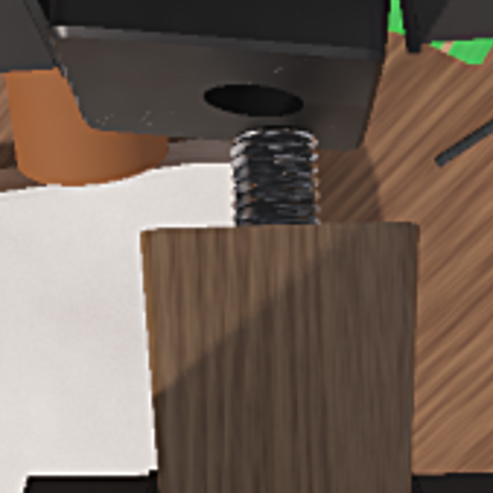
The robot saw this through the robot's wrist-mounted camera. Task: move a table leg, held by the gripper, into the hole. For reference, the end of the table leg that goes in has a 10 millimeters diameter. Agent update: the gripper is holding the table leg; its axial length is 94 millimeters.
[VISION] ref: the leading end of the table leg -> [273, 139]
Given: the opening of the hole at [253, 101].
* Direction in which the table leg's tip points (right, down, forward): [0.00, -0.98, 0.20]
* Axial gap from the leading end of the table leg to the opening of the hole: 1.2 mm
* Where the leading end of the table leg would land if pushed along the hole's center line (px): [274, 129]
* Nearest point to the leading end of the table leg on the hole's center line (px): [252, 112]
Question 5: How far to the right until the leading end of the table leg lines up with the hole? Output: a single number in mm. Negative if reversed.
-2.7
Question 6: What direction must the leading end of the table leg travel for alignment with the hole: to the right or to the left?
Left
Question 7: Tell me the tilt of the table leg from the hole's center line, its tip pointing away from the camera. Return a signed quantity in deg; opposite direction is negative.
4
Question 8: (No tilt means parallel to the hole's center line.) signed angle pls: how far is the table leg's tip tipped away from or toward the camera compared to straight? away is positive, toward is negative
+4°
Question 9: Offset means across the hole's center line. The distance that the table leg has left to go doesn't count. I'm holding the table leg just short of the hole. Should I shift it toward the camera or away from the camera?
I should shift it toward the camera.
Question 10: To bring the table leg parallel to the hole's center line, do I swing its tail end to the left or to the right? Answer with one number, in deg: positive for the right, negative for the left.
-7
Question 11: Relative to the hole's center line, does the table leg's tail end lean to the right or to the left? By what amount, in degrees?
Right, 7°
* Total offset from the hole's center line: 9.8 mm
